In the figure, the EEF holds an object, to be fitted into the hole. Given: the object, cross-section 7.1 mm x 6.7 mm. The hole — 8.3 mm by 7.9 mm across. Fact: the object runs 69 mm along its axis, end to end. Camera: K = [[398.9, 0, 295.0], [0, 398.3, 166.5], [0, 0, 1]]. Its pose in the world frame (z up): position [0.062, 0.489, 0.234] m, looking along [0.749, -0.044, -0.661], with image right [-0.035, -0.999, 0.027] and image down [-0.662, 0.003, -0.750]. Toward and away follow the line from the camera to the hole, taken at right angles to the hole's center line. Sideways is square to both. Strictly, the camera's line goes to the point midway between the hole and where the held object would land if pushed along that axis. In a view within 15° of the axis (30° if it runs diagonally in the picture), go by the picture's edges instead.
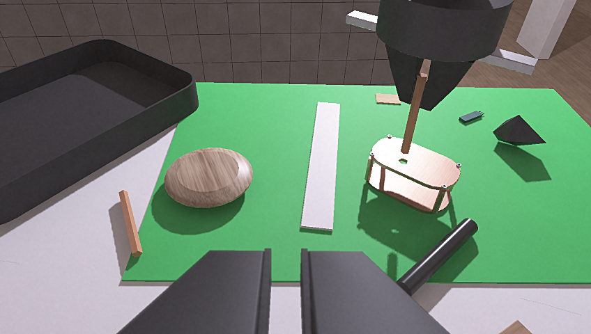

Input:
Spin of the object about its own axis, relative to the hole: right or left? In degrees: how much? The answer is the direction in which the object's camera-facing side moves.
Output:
Can't tell exactly from this view: somewhere between 37 deg left and 8 deg right. A closer look or another angle would help.
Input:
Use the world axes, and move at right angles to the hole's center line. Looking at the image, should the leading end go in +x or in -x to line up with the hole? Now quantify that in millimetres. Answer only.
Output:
+x, 1.1 mm
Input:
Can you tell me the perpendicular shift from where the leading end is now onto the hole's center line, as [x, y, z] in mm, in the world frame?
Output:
[1.1, -1.1, 0.0]
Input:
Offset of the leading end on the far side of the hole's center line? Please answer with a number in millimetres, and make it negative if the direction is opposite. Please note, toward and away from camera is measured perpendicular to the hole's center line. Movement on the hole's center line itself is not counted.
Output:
-1.4
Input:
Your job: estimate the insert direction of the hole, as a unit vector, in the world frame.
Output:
[0.00, 0.00, -1.00]
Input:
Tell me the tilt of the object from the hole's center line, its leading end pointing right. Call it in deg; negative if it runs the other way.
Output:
1
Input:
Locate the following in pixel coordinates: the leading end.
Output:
(405, 152)
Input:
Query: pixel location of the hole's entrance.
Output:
(403, 161)
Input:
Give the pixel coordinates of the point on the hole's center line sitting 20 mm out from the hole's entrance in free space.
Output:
(408, 142)
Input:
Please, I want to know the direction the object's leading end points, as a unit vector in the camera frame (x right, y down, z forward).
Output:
[-0.01, 0.76, 0.65]
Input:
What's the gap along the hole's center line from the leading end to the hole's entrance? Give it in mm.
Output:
10.9 mm
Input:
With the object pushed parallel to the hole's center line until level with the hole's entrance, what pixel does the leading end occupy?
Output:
(402, 162)
